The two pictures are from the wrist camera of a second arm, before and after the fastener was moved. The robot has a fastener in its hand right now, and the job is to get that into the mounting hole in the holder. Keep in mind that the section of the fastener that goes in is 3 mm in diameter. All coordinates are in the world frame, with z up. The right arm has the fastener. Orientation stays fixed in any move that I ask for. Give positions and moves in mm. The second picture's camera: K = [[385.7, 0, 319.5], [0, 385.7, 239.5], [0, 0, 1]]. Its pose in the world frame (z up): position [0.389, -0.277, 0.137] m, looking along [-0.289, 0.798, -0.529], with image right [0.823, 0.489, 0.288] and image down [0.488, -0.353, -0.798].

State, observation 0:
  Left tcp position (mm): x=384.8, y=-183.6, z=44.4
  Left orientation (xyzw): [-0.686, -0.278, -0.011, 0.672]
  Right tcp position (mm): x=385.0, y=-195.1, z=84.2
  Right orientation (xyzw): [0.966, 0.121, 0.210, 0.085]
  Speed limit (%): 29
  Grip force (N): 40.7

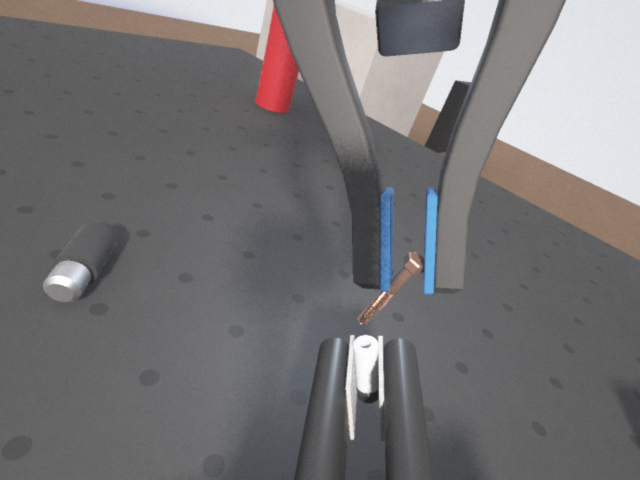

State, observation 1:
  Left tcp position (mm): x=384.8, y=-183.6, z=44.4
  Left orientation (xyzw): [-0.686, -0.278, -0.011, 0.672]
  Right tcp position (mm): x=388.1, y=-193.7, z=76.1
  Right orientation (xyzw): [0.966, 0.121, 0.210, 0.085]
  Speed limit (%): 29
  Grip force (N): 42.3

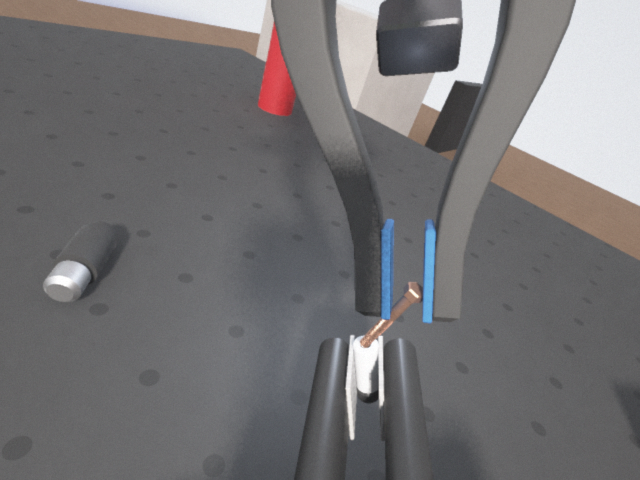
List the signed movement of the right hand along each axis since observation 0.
x=3.1, y=1.4, z=-8.1
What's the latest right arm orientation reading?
[0.966, 0.121, 0.210, 0.085]
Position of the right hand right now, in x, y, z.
x=388.1, y=-193.7, z=76.1
